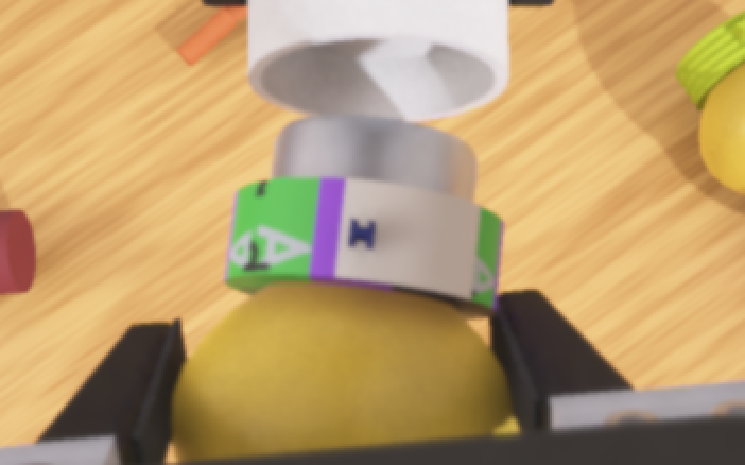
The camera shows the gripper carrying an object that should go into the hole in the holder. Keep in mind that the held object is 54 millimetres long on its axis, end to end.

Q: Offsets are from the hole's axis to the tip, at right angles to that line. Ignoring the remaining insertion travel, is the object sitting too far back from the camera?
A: Yes.

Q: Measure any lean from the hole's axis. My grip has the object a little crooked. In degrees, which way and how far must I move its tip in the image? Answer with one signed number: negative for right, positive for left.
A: 6°

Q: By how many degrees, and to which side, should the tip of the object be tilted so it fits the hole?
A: 6° to the left
